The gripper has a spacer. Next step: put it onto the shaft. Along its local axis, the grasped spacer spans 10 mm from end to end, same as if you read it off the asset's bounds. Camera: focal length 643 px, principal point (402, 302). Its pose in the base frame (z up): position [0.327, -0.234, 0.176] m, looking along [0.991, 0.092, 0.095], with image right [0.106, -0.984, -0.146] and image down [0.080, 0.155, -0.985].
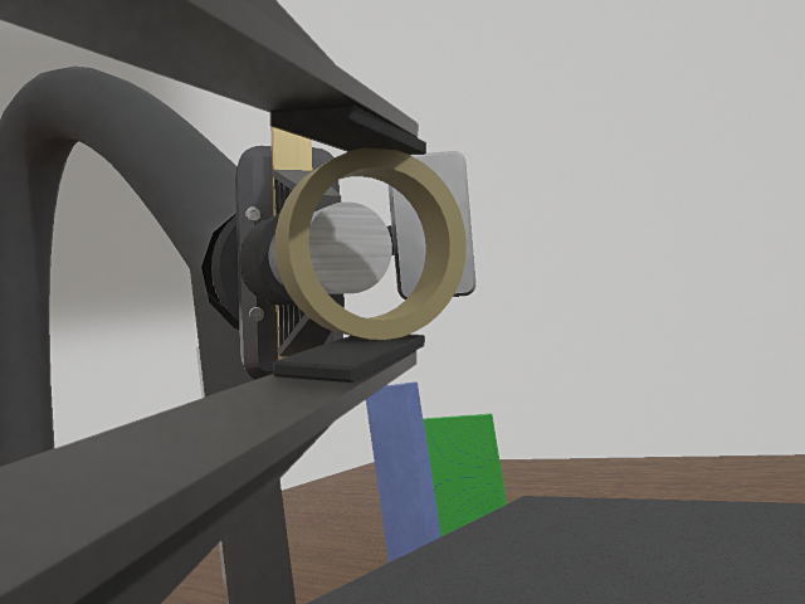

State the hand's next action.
Move the spacer 3.2 mm away from the camera. Then guide it straight on.

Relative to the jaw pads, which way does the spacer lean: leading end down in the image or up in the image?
down

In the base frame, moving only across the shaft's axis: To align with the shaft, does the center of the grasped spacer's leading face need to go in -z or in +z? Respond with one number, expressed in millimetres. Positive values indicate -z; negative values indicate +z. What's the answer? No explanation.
-0.8

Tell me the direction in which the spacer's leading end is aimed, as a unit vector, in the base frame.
[0.86, 0.49, 0.16]

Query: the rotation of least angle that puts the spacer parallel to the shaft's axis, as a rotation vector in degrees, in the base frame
[0, 0, 0]

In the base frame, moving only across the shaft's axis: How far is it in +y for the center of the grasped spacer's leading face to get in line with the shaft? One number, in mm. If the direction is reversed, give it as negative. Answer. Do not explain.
-2.8

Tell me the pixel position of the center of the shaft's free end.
(349, 247)

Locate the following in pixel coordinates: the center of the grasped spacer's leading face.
(362, 247)

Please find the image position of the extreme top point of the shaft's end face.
(340, 202)

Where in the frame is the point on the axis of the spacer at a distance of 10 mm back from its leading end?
(381, 243)

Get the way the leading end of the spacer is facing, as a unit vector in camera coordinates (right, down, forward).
[-0.41, -0.01, 0.91]

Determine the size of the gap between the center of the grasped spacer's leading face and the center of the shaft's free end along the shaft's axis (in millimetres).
16.0

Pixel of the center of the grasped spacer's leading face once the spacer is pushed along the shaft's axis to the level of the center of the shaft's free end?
(336, 252)

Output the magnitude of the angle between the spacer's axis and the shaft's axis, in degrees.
0
